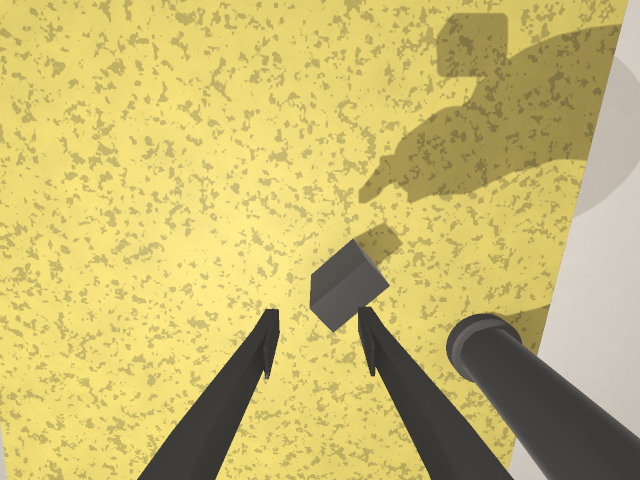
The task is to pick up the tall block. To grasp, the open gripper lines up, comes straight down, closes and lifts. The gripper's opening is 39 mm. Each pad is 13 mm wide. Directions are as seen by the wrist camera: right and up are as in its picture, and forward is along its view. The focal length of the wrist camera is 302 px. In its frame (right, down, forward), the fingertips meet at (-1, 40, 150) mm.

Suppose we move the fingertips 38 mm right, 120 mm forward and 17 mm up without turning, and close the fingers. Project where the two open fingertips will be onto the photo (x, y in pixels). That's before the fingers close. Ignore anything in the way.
(340, 265) and (383, 264)

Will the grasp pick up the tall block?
No

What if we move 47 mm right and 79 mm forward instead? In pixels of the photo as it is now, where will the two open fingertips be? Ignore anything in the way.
(355, 293) and (407, 291)

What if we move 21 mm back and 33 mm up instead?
(272, 256) and (364, 254)
